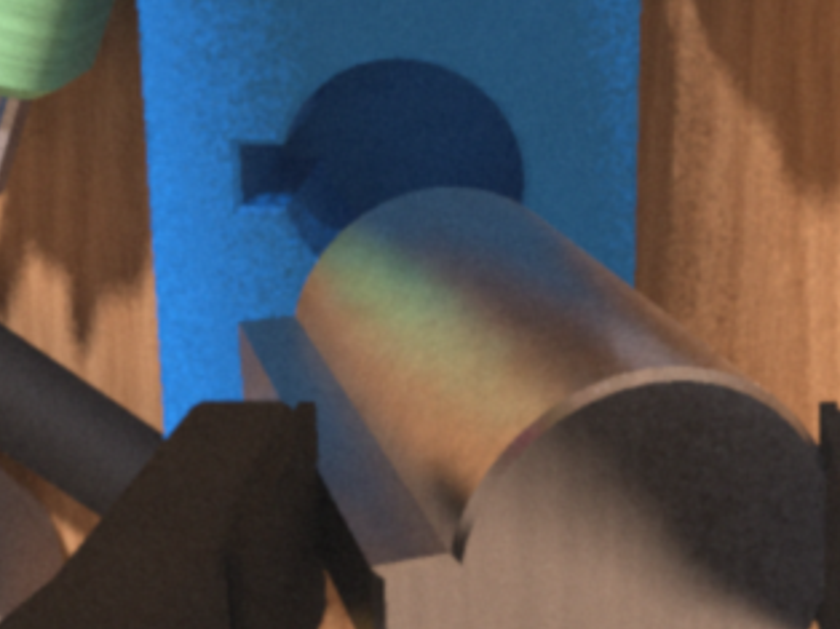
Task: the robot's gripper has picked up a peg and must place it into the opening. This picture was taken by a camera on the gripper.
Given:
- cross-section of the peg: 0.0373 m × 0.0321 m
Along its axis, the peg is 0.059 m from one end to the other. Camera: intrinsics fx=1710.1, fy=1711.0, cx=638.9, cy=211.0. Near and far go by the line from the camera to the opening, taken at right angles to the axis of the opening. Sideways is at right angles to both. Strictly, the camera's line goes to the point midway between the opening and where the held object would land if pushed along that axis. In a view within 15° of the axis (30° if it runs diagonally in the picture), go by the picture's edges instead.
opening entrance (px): [401, 180]
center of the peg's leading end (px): [441, 332]
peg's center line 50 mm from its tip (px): [608, 522]
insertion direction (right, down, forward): [0.00, -0.28, 0.96]
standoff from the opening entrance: 46.3 mm
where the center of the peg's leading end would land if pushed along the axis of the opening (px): [480, 211]

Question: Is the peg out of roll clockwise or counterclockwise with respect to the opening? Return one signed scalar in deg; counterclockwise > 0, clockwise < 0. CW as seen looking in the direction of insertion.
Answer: 1

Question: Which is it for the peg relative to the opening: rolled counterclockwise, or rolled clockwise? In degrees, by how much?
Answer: counterclockwise, 1°

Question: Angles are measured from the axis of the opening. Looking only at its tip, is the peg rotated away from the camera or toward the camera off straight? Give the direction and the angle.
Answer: Away from the camera, 10°

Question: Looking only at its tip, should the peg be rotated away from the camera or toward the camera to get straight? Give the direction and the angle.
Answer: Toward the camera, 10°
